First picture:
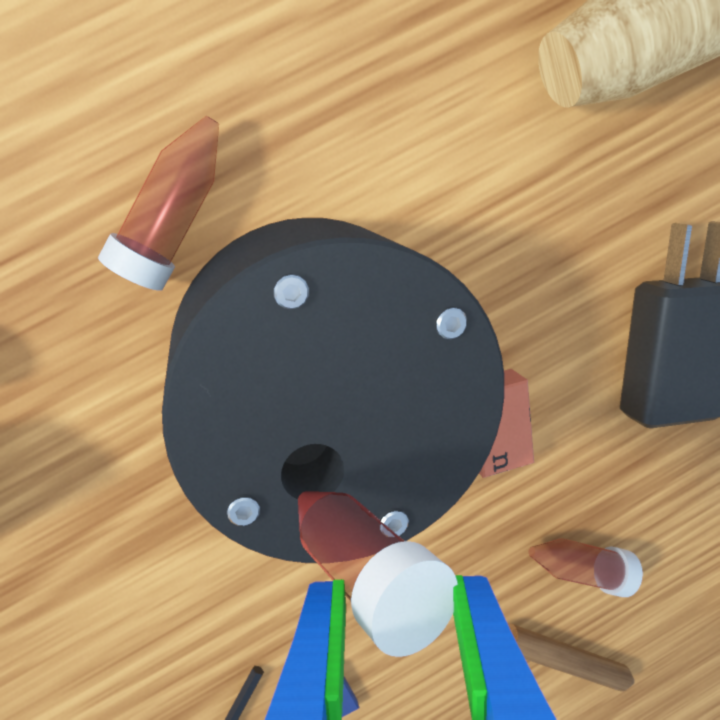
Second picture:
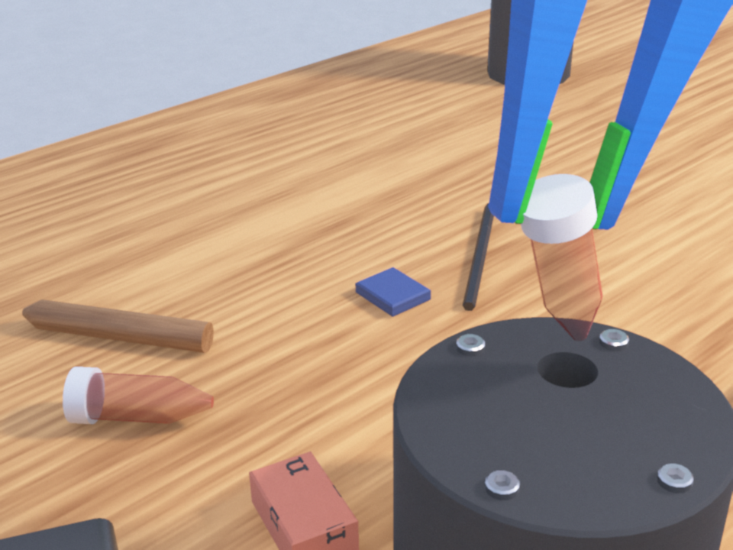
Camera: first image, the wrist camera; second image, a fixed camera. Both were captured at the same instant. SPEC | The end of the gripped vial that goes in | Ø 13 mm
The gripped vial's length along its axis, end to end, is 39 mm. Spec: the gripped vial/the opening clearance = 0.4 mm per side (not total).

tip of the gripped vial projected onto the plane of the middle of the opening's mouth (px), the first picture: [299, 480]
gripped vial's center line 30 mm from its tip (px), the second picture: [560, 232]
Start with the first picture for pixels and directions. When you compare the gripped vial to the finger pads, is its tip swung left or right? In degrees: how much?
left, 30 deg
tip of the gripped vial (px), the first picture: [305, 498]
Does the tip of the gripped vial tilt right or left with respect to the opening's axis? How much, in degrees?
left, 16 deg
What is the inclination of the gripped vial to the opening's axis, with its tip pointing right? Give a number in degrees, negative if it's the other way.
-16
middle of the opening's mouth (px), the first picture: [312, 473]
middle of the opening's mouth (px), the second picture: [567, 369]
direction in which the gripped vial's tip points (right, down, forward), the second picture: [0.26, 0.76, 0.60]
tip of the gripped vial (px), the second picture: [579, 336]
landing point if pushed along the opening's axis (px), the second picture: [576, 363]
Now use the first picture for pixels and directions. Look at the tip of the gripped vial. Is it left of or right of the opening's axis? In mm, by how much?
left, 3.2 mm
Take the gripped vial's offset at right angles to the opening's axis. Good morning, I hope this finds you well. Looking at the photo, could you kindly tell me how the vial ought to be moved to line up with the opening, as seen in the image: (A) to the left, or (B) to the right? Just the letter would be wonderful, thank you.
B
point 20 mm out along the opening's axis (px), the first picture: [331, 524]
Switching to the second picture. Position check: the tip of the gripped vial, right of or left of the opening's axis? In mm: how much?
right, 1.9 mm
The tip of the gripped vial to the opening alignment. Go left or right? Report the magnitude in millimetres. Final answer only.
left, 1.9 mm
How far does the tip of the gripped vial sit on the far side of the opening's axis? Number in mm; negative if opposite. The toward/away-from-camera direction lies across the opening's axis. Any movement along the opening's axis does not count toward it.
2.7
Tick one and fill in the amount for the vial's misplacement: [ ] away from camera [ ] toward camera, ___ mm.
Away from camera, 2.7 mm
